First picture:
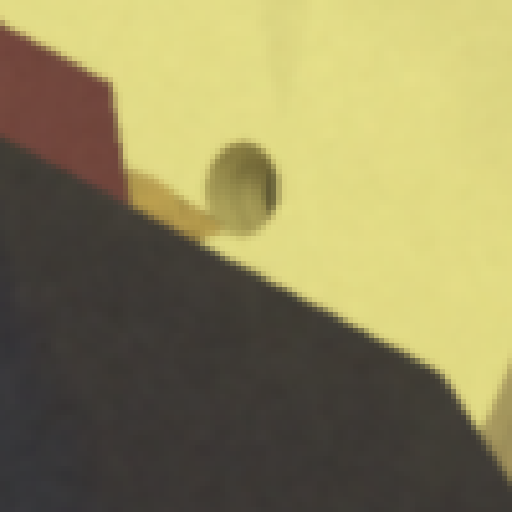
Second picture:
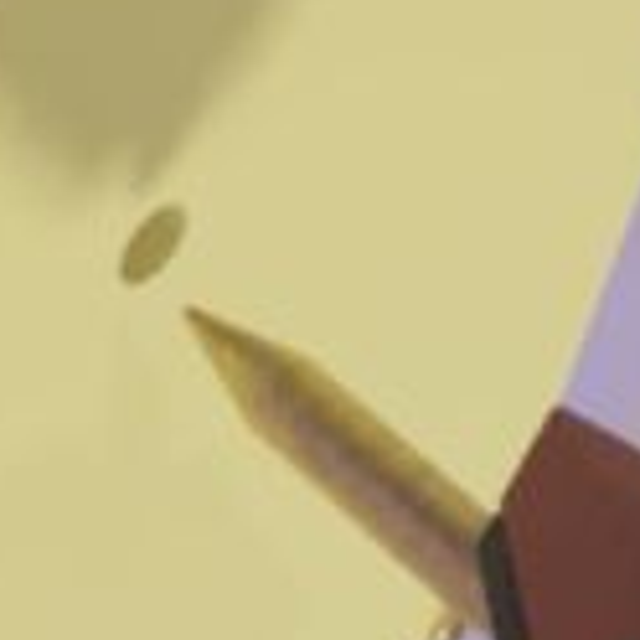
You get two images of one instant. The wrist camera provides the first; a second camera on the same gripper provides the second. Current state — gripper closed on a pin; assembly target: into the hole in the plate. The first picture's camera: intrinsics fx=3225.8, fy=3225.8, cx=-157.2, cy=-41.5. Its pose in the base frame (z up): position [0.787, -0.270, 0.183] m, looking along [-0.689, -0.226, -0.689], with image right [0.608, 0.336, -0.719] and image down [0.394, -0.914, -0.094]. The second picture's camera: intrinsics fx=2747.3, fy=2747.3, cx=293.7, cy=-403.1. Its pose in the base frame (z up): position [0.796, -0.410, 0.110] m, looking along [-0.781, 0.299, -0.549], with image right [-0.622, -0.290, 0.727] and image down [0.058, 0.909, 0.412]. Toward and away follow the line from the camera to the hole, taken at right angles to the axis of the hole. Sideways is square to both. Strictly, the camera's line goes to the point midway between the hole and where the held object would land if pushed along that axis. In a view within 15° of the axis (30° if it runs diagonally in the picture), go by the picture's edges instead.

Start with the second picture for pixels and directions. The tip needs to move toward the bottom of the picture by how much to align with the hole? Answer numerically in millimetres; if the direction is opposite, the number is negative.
-1.9

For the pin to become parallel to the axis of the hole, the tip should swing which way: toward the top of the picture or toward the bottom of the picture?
Down

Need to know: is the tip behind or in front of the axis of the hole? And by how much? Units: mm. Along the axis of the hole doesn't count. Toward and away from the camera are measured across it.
4.0 mm in front

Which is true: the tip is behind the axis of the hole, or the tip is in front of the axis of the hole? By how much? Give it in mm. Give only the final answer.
4.0 mm in front

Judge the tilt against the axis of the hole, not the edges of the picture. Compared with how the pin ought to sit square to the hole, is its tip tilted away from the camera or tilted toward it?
Toward it
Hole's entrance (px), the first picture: (241, 189)
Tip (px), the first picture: (217, 228)
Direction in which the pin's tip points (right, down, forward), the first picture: [0.70, 0.15, 0.70]
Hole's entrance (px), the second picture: (153, 244)
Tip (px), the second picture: (186, 310)
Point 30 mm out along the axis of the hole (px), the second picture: (526, 533)
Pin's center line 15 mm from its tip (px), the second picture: (367, 470)
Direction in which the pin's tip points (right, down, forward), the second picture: [-0.71, -0.47, 0.53]
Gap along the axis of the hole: 6.6 mm
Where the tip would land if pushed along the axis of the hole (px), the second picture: (110, 250)
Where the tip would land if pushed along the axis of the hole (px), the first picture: (286, 232)

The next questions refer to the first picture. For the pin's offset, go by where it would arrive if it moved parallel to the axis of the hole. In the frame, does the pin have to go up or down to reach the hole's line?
It has to go up in the frame.
